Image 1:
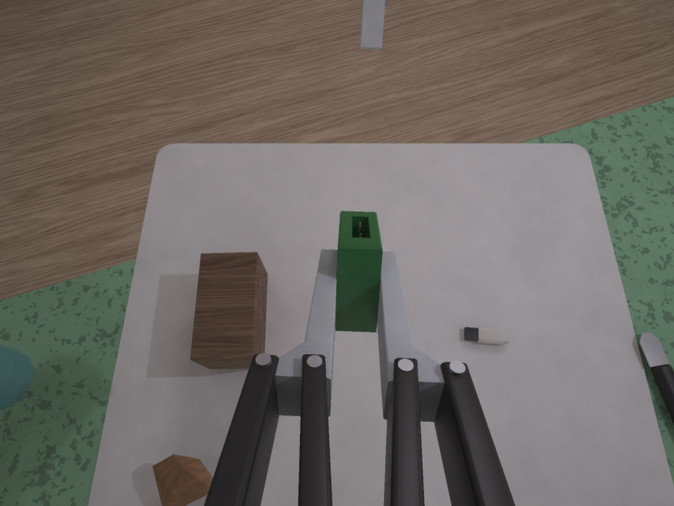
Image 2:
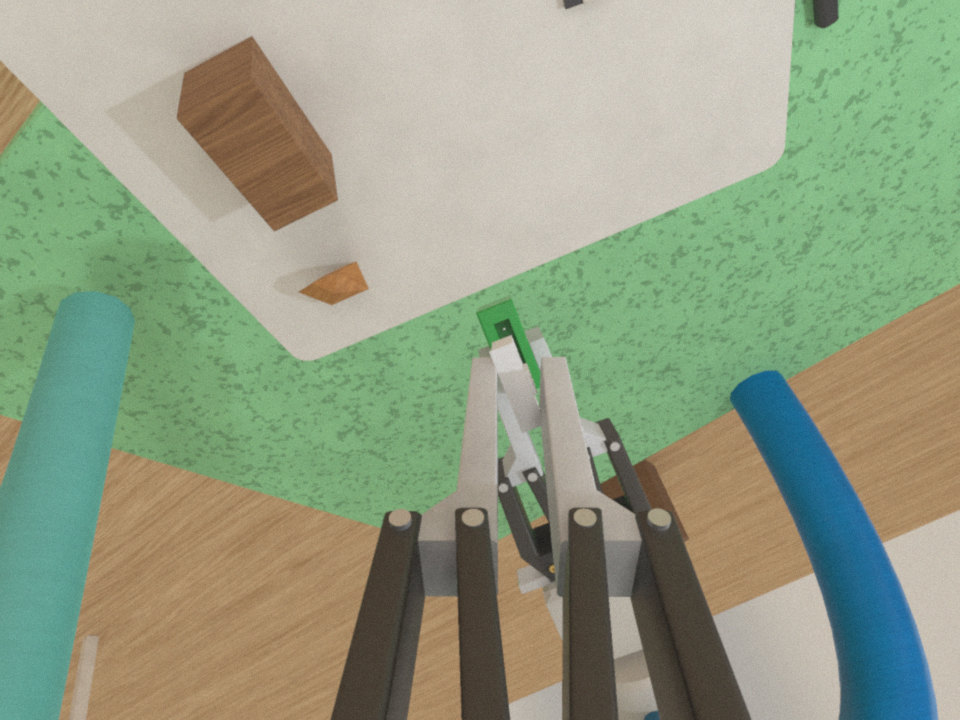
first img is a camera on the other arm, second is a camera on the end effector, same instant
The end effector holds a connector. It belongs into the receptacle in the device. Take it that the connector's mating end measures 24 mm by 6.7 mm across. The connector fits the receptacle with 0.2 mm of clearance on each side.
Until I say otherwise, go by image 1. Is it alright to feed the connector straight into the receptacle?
Yes. It's lined up and straight, so push it straight in.
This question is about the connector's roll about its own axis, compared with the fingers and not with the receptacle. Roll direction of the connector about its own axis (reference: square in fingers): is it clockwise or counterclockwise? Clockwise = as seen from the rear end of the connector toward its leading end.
counterclockwise
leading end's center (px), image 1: (370, 49)
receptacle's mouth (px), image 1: (360, 226)
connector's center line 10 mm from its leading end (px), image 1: (371, 16)
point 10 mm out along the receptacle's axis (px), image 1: (361, 203)
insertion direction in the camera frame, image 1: [-0.03, 0.91, 0.41]
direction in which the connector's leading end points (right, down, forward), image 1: [-0.03, 0.91, 0.41]
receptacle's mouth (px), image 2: (511, 347)
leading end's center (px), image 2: (515, 372)
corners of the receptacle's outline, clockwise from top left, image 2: (493, 324), (508, 318), (529, 370), (514, 376)
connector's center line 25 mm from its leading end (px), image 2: (517, 387)
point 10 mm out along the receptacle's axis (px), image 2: (511, 350)
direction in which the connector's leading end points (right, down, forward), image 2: [0.03, -0.15, 0.99]
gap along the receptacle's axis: 65.6 mm
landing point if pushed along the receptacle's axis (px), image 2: (511, 346)
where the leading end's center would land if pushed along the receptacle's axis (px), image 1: (360, 226)
